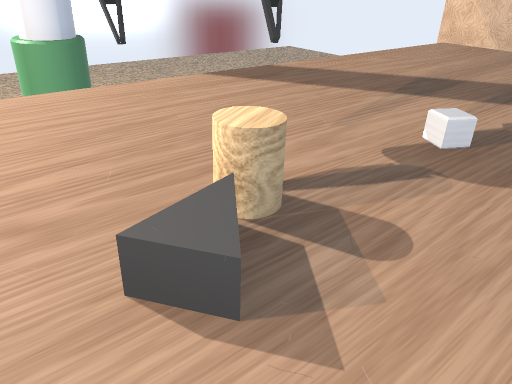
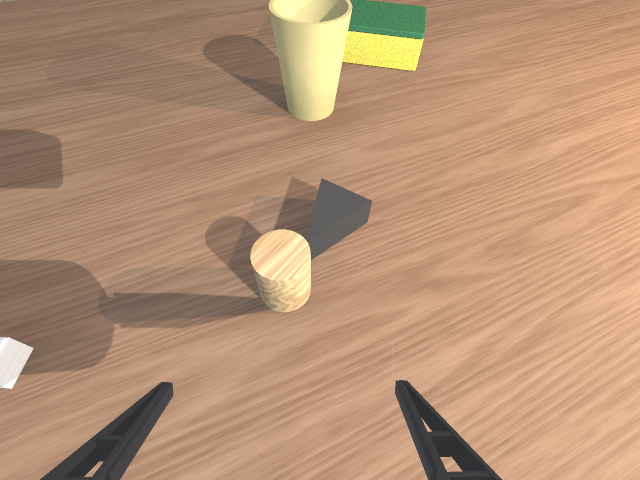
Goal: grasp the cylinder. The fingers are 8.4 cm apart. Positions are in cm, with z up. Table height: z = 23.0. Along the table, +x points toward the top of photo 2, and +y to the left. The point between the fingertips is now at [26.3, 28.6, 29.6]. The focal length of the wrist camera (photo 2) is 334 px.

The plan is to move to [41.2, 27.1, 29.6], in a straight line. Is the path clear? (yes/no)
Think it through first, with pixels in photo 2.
Path of the gripper's tip: [285, 387] to [322, 135]
Height above the table: 6.6 cm to 6.6 cm
Nothing is in the way.
Answer: yes

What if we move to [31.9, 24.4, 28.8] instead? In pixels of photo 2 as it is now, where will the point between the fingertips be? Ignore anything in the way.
[376, 271]

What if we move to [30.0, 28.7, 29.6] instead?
[287, 298]

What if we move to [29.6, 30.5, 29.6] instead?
[244, 306]
